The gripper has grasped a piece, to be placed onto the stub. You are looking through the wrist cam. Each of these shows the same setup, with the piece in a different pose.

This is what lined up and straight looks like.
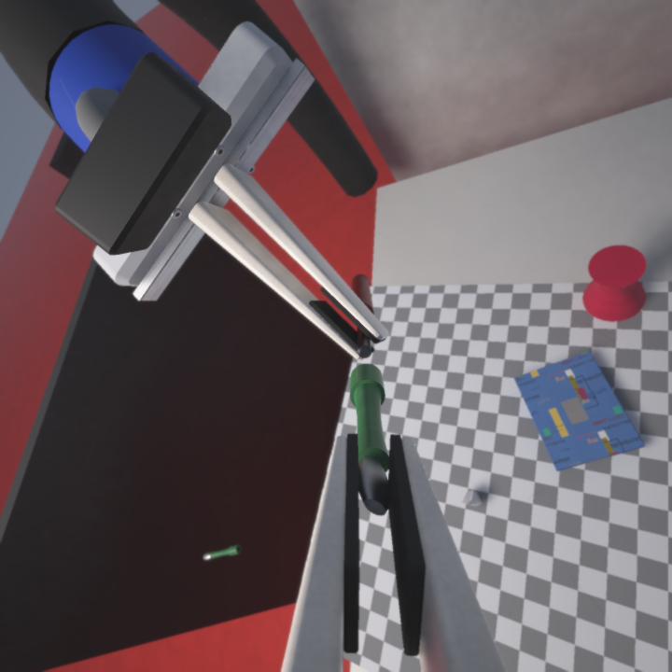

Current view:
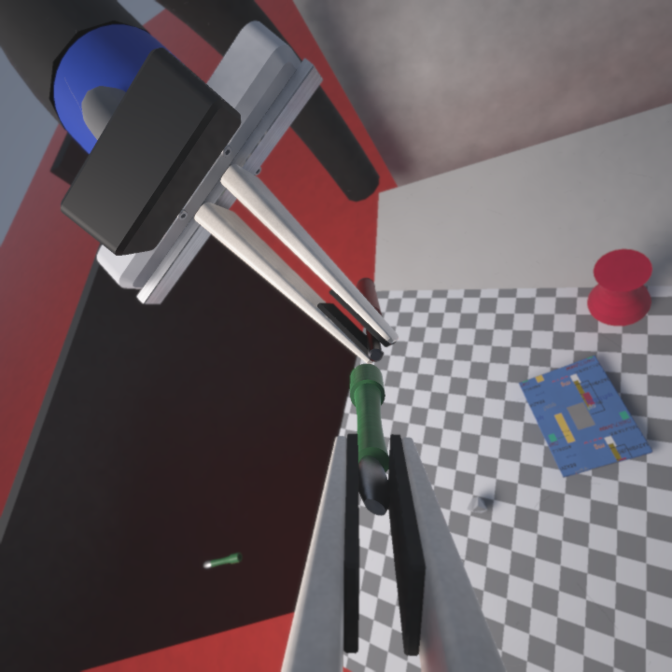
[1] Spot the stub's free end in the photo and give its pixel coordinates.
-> (375, 356)
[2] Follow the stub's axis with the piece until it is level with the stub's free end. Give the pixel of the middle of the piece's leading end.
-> (364, 356)

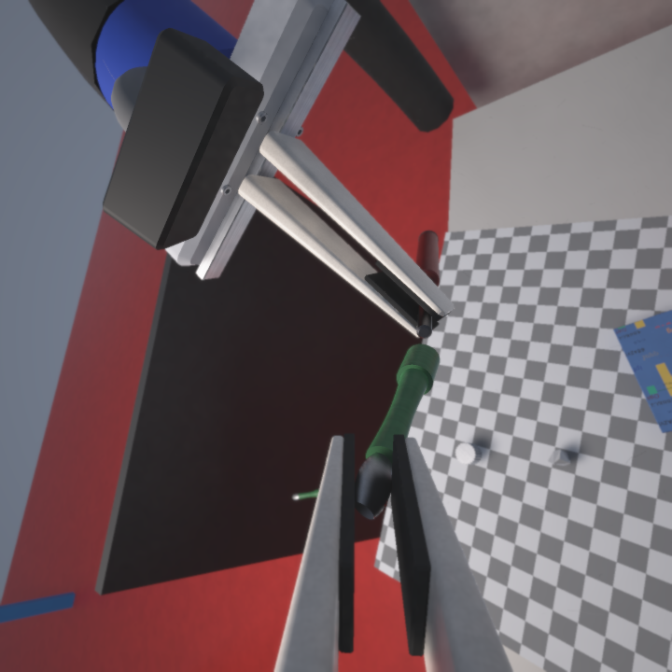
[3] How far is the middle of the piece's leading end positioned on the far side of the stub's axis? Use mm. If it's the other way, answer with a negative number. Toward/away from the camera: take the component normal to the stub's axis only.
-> 0
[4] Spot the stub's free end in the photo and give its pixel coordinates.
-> (424, 332)
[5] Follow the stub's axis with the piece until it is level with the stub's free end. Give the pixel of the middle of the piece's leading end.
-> (424, 332)

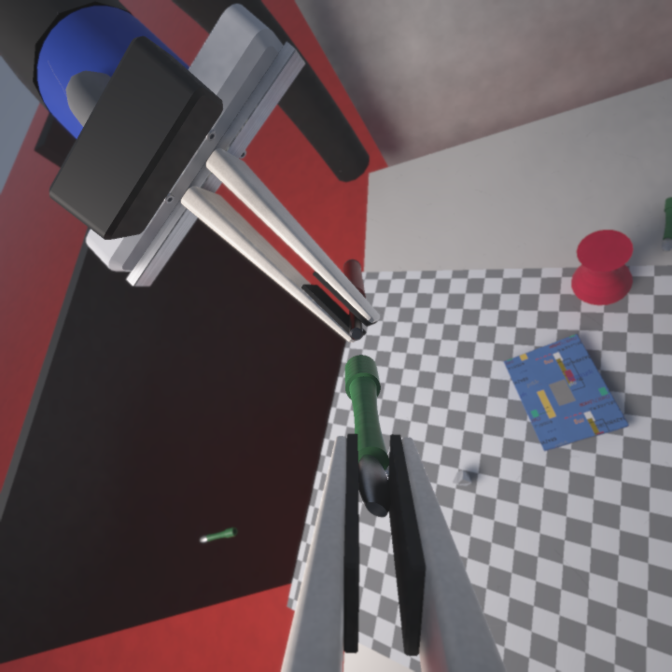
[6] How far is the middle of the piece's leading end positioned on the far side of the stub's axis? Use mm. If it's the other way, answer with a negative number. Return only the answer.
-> +1
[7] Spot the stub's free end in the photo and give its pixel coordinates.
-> (356, 334)
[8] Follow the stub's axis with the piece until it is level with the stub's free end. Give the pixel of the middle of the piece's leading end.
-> (358, 337)

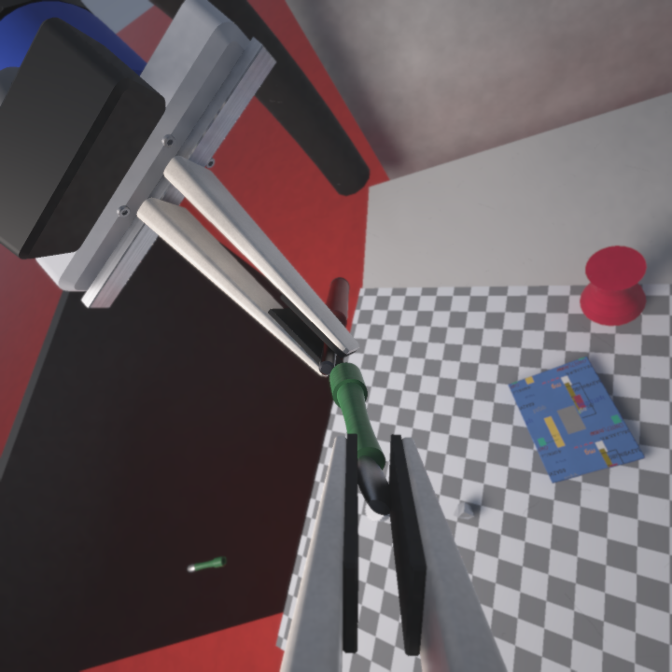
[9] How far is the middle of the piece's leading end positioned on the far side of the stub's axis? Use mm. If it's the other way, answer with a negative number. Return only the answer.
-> 0
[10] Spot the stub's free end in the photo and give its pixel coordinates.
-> (326, 369)
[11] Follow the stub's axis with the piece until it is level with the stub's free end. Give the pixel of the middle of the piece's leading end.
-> (345, 372)
